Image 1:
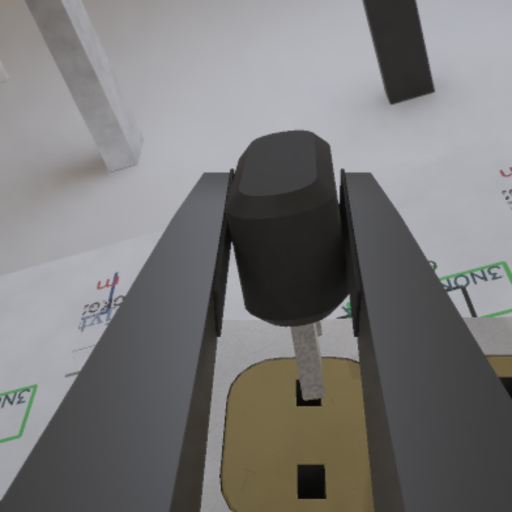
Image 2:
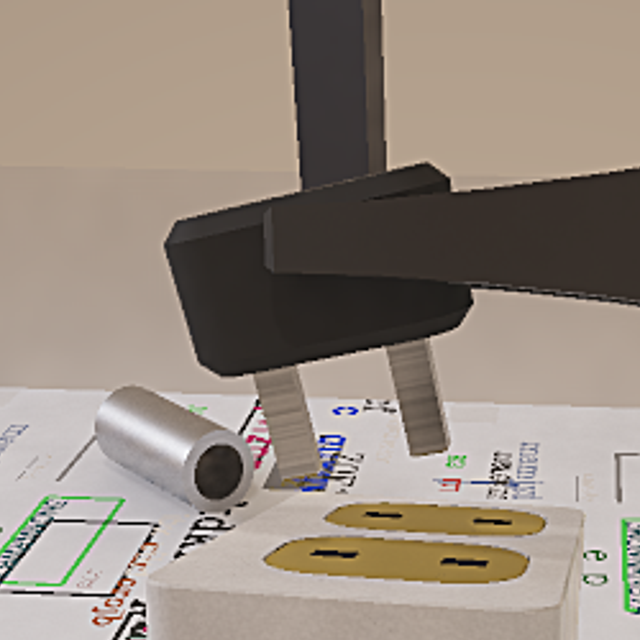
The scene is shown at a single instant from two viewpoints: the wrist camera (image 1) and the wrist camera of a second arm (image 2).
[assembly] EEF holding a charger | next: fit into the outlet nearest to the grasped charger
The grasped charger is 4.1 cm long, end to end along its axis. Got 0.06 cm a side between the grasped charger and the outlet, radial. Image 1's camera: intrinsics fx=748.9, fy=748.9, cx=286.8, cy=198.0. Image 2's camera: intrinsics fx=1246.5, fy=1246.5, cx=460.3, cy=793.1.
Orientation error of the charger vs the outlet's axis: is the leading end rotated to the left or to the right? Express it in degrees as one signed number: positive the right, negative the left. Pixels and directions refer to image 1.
9
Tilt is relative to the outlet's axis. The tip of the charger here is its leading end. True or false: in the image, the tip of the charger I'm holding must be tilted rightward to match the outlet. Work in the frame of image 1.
False
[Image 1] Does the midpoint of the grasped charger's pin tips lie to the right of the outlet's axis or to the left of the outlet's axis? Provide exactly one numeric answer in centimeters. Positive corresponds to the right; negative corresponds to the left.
0.1
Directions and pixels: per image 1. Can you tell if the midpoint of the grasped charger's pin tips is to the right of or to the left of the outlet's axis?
right
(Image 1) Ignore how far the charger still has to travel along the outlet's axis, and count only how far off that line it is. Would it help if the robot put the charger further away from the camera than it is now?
No
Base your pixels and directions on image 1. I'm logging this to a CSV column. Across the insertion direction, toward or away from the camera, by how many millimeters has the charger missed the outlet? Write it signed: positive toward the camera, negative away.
-6
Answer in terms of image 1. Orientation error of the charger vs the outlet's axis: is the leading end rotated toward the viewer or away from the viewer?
toward
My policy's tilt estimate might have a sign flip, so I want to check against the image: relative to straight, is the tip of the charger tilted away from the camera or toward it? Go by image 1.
The tip is tilted toward the camera.
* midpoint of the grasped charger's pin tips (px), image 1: (313, 358)
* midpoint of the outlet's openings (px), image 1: (309, 433)
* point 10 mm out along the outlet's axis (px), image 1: (309, 398)
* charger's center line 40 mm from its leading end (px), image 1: (281, 164)
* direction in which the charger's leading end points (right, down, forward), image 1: [0.16, 0.93, 0.32]
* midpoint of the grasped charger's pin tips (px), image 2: (366, 464)
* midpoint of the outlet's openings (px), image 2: (399, 558)
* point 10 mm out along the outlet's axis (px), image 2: (400, 497)
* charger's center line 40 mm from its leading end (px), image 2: (302, 200)
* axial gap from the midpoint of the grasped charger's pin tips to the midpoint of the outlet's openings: 1.5 cm
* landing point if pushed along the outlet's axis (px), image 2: (365, 554)
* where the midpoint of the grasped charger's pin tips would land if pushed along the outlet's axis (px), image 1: (313, 410)
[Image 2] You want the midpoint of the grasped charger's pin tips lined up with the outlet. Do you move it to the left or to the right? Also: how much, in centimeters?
right, 0.6 cm
